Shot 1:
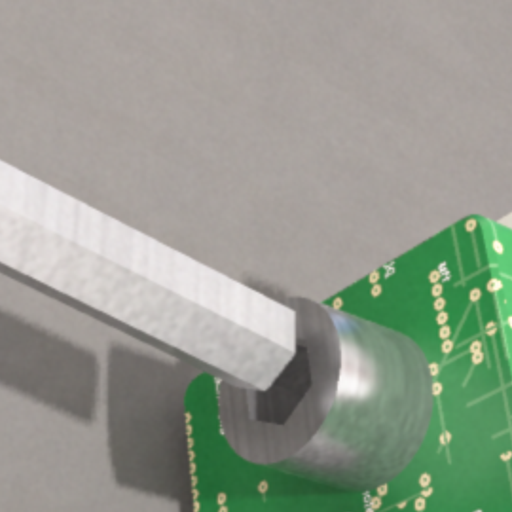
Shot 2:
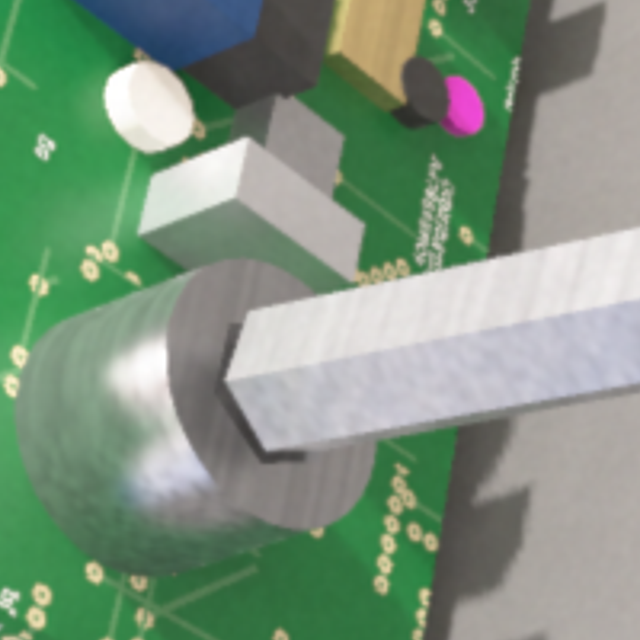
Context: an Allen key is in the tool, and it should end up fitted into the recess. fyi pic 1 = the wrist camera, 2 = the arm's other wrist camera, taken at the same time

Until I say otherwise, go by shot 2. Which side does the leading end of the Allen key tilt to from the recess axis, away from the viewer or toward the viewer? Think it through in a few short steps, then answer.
If it were straight, the Allen key would be seen about 49° from end-on
It's seen about 44° from end-on
Its back end leans 49 - 44 = 5° toward the viewer, so its leading end points away from the viewer
Answer: Away
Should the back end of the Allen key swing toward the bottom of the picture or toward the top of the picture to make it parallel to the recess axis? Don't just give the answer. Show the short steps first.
Leading end at x=281, y=382
20 mm back along its center line: x=540, y=331
If it were straight, that would be at x=548, y=287
The difference has a component of 38.7 px toward the bottom of the picture
At about 18.41 px/mm, that's 38.7 / 18.41 = 2.1 mm
Its back end leans asin(2.1 / 20) = 6° that way, so its leading end points toward the top of the picture
Answer: Up
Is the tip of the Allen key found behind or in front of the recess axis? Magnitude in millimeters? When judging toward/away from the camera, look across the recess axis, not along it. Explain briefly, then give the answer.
Shot 2: leading end at x=281, y=382, recess at x=275, y=393
Shot 1: leading end at x=269, y=351, recess at x=277, y=379
Let g be the gap along the axis, d the offset away from shot 2's camera, and s the offset downward in shot 2
s ≈ -0.5 mm
In shot 2 it looks 0.6 mm out along the axis: 0.75 g + 0.66 d = 0.6
In shot 1 it looks -2.3 mm across the axis (down is positive): 0.99 d - 0.15 s = -2.3
Solving: g = 2.9 mm, d = -2.4 mm
Answer: In front, 2.4 mm
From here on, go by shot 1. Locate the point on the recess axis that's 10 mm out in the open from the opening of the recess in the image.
x=198, y=353
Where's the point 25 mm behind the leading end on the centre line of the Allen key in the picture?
x=58, y=246
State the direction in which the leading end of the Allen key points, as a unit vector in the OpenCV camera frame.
[0.84, 0.38, 0.38]
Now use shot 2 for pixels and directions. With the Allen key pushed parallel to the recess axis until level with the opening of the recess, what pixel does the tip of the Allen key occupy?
x=245, y=395
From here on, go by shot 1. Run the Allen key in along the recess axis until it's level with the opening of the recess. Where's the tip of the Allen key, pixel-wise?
x=290, y=359
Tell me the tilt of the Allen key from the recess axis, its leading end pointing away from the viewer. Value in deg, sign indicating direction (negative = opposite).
-5
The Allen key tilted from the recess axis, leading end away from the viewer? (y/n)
No
